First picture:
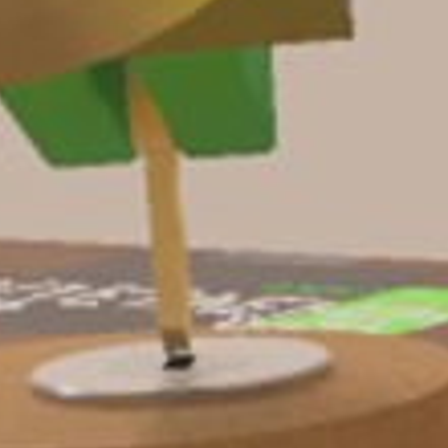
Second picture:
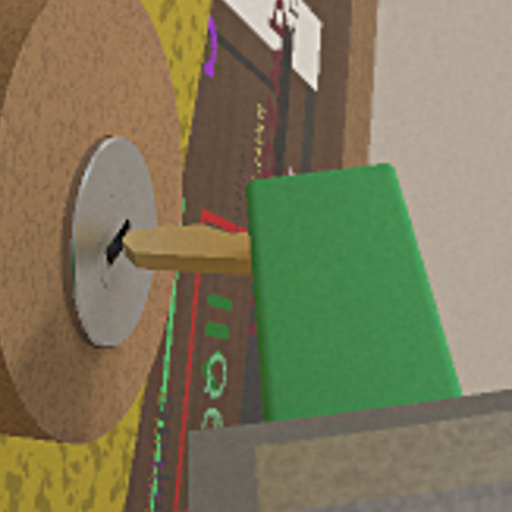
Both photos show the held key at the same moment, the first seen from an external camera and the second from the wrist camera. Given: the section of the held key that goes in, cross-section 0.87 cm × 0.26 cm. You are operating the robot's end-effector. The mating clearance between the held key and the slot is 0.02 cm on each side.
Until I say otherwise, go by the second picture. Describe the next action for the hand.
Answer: It's lined up and straight, so push it straight in.
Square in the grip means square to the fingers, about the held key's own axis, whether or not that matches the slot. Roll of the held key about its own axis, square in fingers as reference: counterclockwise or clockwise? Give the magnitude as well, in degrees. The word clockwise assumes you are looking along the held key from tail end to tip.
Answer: 0.0 degrees
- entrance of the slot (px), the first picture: [179, 362]
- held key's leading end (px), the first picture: [178, 350]
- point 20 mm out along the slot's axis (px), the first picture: [162, 163]
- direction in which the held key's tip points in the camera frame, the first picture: [0.09, 0.99, 0.06]
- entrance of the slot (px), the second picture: [118, 242]
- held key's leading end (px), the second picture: [126, 243]
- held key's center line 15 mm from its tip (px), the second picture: [228, 248]
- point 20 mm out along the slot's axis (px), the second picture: [255, 250]
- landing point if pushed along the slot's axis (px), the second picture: [118, 242]
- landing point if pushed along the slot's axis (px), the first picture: [179, 362]
